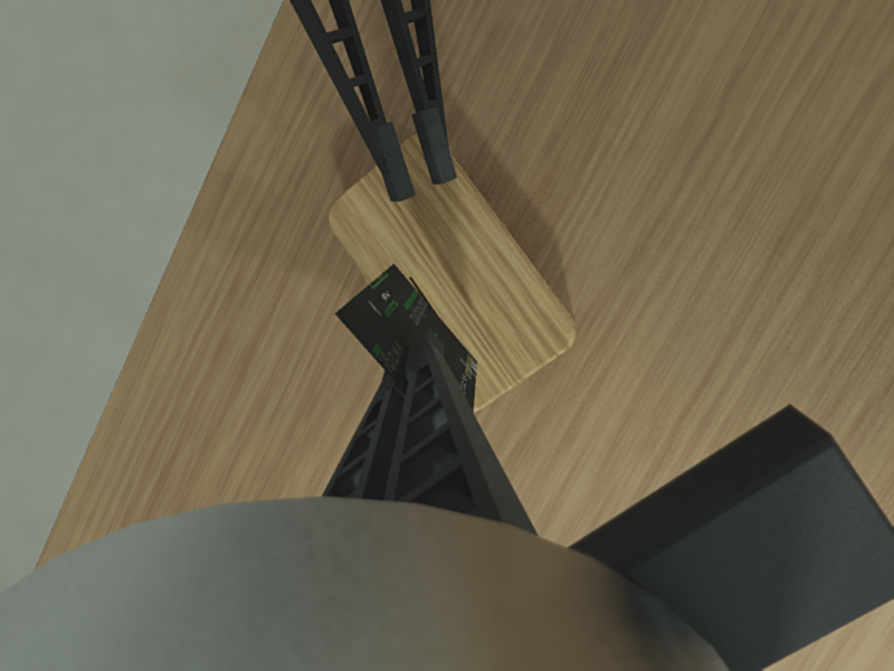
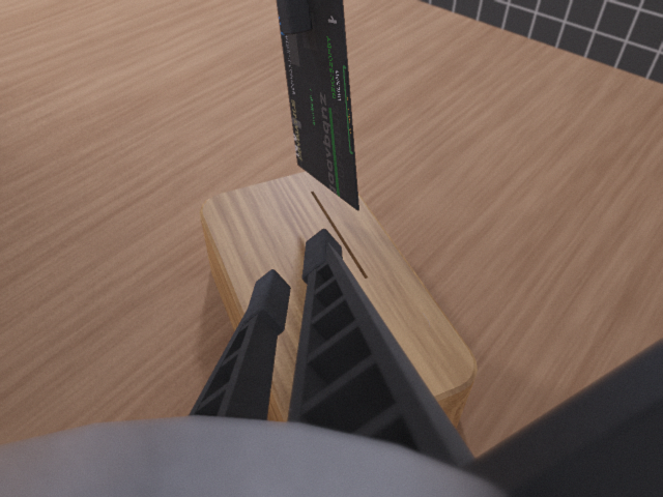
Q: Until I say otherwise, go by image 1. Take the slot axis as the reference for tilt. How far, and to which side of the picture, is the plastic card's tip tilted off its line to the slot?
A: 10° to the left
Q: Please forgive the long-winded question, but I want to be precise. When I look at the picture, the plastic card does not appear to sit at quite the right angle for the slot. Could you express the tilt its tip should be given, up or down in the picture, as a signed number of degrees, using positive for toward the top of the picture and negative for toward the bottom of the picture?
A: -16°
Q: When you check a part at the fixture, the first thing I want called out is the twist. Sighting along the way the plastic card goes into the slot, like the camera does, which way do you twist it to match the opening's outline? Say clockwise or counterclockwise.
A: clockwise
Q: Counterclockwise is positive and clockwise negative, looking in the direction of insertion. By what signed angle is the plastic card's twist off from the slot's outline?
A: +2°
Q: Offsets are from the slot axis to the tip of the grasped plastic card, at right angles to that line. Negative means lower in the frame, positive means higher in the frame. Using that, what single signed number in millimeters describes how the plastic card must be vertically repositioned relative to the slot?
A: -3 mm
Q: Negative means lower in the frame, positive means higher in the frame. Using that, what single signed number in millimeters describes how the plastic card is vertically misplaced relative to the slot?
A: +3 mm
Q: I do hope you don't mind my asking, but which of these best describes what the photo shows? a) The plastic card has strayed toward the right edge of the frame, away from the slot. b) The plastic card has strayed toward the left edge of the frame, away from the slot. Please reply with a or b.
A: a
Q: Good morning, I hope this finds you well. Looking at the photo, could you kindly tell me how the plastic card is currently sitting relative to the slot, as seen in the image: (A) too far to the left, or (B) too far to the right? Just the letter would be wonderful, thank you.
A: B
